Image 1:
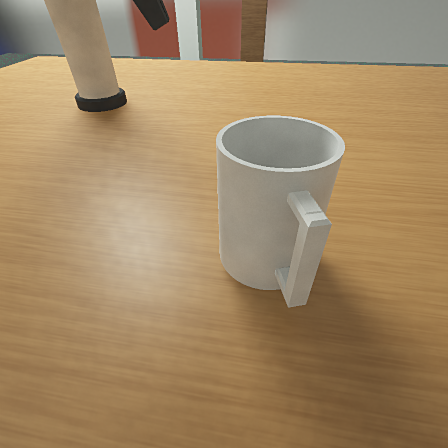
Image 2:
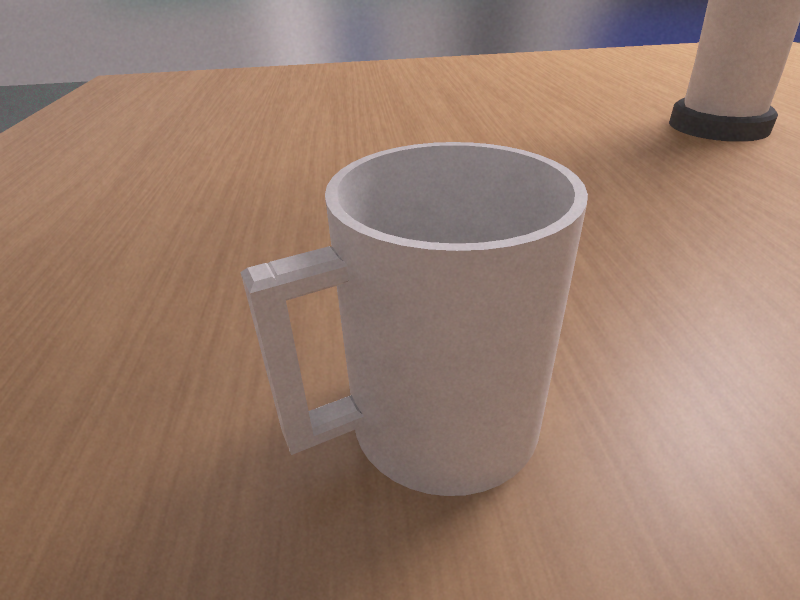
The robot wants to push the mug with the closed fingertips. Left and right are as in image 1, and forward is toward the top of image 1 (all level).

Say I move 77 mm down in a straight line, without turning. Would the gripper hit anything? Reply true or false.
false
